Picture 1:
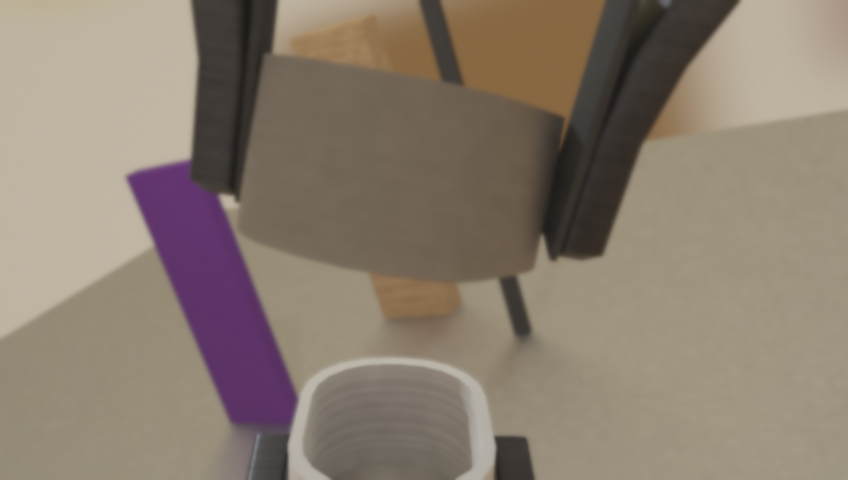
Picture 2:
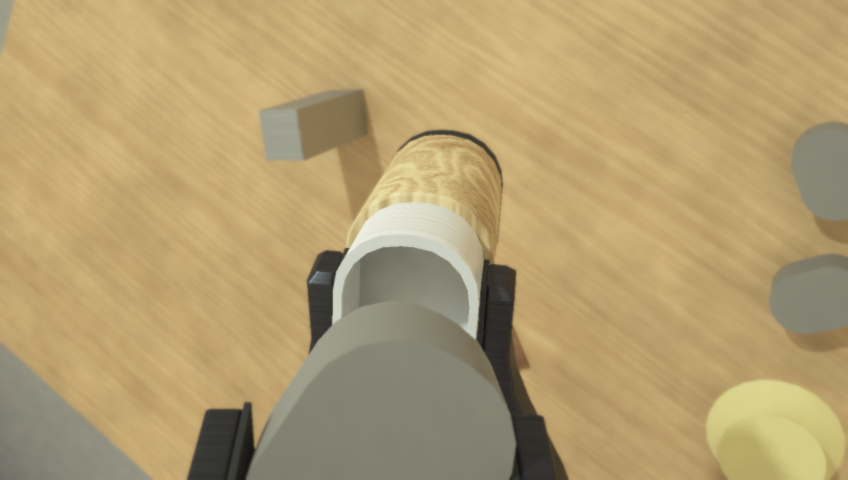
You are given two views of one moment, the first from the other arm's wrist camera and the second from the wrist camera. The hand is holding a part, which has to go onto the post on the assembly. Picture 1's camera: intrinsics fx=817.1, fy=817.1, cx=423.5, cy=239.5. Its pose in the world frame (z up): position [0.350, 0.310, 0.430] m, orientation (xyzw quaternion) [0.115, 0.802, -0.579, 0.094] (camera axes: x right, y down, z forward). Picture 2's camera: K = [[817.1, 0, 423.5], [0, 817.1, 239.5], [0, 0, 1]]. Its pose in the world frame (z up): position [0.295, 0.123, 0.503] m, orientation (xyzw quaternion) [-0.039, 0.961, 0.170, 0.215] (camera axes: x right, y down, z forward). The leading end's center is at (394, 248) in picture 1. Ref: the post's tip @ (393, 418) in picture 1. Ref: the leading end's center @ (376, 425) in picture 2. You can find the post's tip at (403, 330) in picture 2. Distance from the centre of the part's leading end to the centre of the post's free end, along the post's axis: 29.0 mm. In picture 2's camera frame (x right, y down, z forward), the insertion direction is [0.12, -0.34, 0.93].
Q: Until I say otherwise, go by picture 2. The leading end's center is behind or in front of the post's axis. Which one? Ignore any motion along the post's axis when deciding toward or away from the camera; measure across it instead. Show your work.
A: Picture 2: leading end at (376, 425), post at (403, 330)
Picture 1: leading end at (394, 248), post at (393, 418)
Let g be the gap along the axis, d the offset away from picture 2's camera, and s the offset to the right in picture 2
s ≈ 0.6 mm
In picture 2 it looks 17.3 mm out along the axis: 0.46 g + 0.89 d = 17.3
In picture 1 it looks 23.0 mm out along the axis: 0.87 g - 0.48 d - 0.11 s = 23.0
Solving: g = 29.0 mm, d = 4.5 mm
So: behind
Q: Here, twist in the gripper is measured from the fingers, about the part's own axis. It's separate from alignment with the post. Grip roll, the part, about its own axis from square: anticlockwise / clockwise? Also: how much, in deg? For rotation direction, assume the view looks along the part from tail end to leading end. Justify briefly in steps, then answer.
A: Across its leading end, its midline runs from (294, 376) to (456, 473)
Square in the fingers, that would run from (279, 424) to (472, 427)
So it's rolled about 31° clockwise
So: clockwise, 31 degrees
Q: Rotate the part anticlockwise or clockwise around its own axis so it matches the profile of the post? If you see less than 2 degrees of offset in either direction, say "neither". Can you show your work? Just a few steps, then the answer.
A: Across its leading end, its midline runs from (294, 376) to (456, 473)
Matched to the post, that would run from (279, 422) to (472, 429)
So it's rolled about 30° clockwise
So: anticlockwise
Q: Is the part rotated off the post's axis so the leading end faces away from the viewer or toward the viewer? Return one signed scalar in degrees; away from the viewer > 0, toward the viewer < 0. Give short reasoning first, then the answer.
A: Leading end at (376, 425)
10 mm back along its center line: (376, 450)
If it were straight, that would be at (366, 459)
The difference has a component of 10.1 px toward the viewer
At about 5.09 px/mm, that's 10.1 / 5.09 = 2.0 mm
Its tail end leans asin(2.0 / 10) = 12° that way, so its leading end points away from the viewer
So: 12
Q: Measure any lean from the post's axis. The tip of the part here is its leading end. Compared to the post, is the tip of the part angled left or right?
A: Left.
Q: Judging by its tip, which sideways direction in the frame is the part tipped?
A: Left
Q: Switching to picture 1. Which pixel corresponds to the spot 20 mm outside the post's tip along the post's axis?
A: (396, 296)
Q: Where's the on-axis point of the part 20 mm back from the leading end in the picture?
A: (421, 104)
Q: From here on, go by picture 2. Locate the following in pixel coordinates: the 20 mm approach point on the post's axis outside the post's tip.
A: (388, 378)
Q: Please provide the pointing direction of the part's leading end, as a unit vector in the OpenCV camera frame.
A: [-0.05, -0.19, 0.98]
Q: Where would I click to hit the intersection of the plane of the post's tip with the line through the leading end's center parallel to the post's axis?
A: (400, 349)
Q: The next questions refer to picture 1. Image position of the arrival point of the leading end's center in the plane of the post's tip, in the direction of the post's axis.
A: (389, 433)
